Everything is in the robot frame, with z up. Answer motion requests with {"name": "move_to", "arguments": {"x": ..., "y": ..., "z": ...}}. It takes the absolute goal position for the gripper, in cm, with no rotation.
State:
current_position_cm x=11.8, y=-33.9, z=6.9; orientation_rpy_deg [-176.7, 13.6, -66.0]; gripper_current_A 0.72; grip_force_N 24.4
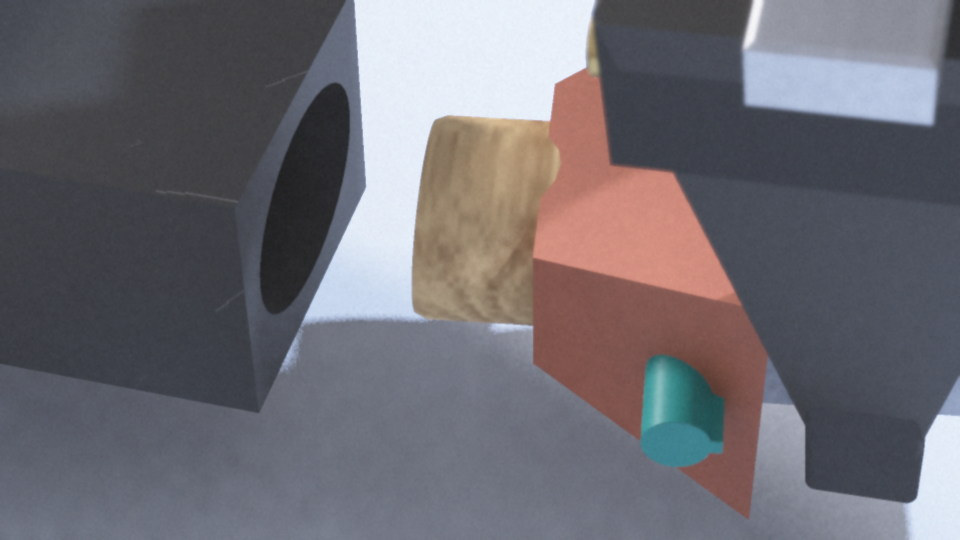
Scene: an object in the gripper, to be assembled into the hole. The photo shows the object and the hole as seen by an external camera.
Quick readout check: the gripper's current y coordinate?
-33.9 cm
